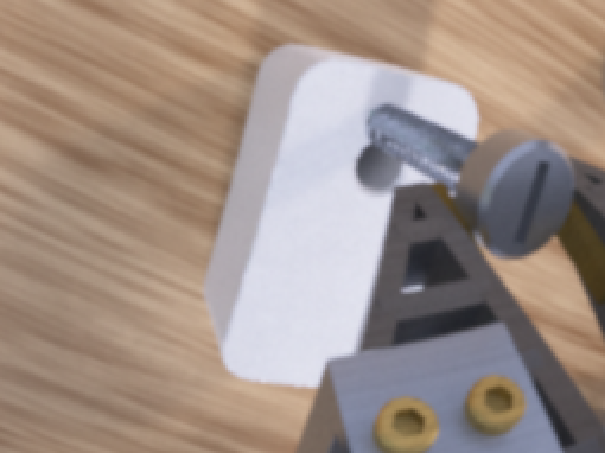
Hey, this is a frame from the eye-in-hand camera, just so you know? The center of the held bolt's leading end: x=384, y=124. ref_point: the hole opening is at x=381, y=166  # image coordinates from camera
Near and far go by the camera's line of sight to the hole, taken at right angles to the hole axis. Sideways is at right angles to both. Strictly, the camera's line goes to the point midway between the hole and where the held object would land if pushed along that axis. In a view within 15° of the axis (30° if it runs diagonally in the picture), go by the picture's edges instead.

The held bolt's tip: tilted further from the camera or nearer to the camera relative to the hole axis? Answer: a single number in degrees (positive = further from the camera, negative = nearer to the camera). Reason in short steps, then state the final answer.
If it were straight, the held bolt would be seen about 26° from end-on
It's seen about 30° from end-on
Its back end leans 30 - 26 = 4° further from the camera, so its tip points nearer to the camera
Answer: -4
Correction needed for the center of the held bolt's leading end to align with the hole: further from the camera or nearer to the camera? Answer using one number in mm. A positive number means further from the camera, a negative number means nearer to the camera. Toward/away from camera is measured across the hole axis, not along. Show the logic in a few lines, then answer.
Tip at x=384, y=124, hole at x=381, y=166
Gap along the axis ≈ 0.9 mm
Pushed straight in, it lands at x=382, y=123
Its miss has a component of 20.8 px nearer to the camera
Scale that way ≈ 4.99 px/mm
Offset = 20.8 / 4.99 = 4.2 mm
Answer: 4.2
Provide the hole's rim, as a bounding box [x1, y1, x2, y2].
[356, 140, 405, 192]
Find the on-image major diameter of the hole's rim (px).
54
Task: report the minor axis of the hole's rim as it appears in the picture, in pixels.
46
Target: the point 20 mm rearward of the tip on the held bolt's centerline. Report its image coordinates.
x=442, y=155
